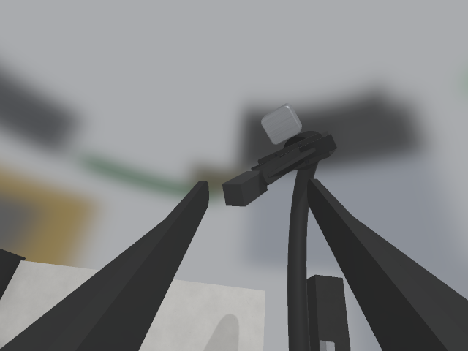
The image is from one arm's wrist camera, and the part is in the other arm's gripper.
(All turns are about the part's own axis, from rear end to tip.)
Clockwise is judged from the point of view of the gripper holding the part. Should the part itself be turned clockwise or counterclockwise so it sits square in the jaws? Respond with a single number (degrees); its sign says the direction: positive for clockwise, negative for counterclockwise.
17
